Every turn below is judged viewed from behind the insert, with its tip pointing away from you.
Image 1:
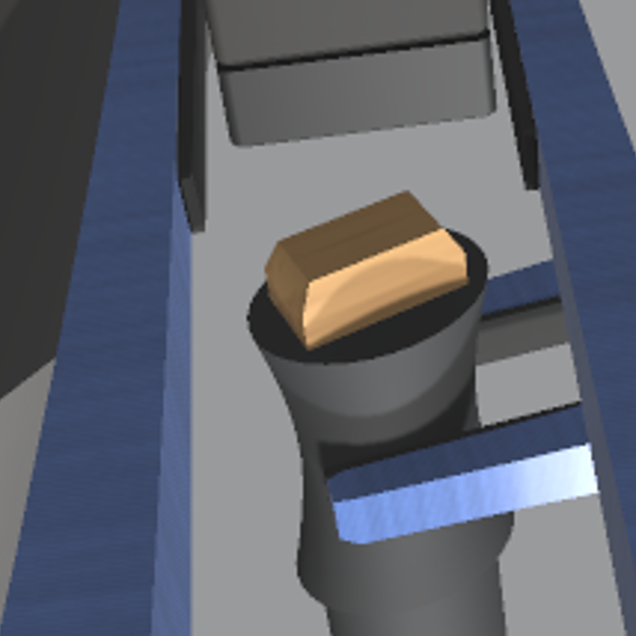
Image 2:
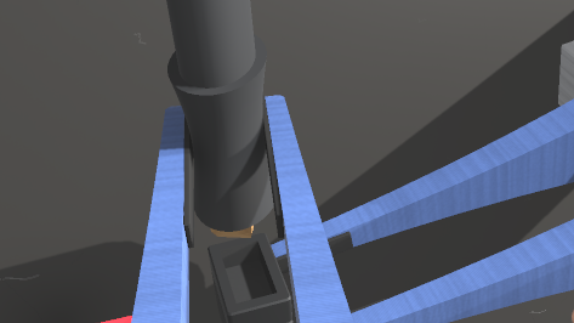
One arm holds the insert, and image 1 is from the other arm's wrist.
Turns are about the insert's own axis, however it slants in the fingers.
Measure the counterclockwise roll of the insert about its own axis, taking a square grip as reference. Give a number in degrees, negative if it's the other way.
-13
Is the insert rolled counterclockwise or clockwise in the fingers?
Clockwise
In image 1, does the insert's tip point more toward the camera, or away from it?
Toward
